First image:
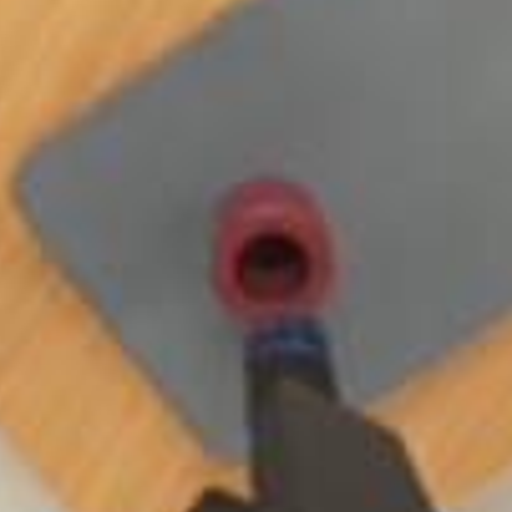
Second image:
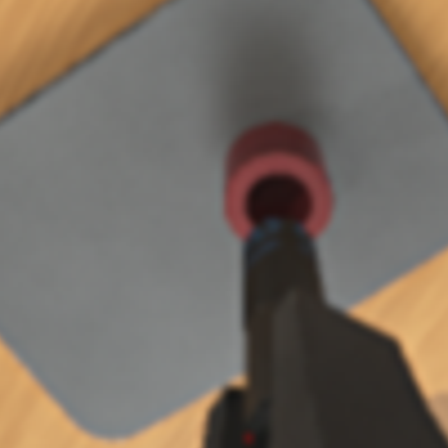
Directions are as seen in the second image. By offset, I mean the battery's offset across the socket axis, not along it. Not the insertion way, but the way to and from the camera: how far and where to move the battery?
1.9 mm farther from the camera
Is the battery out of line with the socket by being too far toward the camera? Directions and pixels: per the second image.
Yes
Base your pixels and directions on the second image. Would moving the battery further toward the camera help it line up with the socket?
No
